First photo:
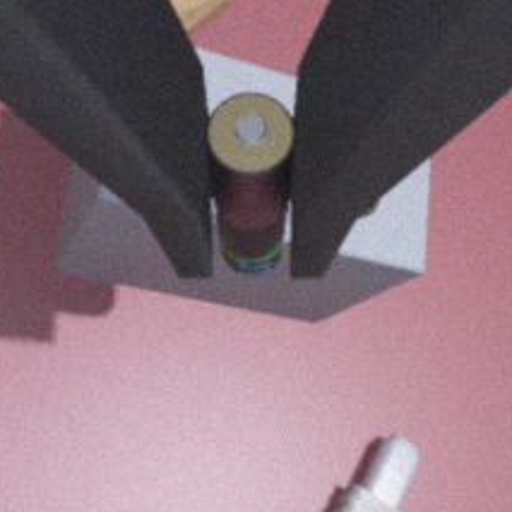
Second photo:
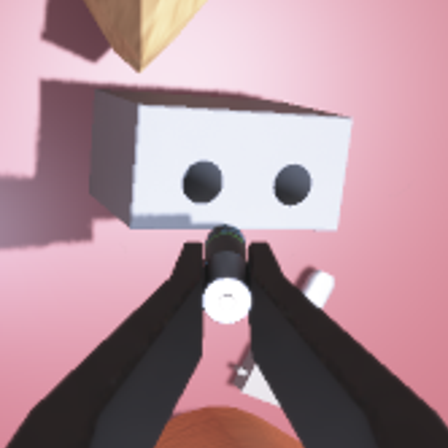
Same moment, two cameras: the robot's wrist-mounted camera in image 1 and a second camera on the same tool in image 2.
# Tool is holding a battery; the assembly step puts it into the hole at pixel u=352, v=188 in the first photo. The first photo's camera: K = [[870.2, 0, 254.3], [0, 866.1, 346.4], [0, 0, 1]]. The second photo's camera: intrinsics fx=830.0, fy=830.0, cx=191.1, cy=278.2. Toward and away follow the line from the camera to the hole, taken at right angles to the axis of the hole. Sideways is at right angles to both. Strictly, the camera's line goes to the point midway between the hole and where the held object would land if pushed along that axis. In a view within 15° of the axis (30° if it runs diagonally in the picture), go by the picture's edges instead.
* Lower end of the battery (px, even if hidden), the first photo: x=251, y=246
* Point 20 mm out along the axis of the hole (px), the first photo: x=412, y=145
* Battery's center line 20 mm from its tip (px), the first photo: x=251, y=204
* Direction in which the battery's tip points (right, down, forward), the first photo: [0.00, 0.18, 0.98]
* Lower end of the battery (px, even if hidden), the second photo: x=225, y=243
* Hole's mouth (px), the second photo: x=292, y=185
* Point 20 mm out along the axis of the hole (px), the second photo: x=329, y=200
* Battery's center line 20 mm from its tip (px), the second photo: x=226, y=266
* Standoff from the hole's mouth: 1.9 mm
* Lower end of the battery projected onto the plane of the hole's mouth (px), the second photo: x=222, y=241
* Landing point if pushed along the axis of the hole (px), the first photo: x=247, y=249
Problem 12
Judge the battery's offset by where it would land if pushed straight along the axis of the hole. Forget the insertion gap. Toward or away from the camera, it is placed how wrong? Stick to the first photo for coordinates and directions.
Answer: Too much toward the camera
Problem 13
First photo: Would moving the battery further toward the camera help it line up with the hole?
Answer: No
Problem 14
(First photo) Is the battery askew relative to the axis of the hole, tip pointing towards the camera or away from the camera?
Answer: Away
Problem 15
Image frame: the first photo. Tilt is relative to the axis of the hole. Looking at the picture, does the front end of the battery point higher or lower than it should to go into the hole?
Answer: lower
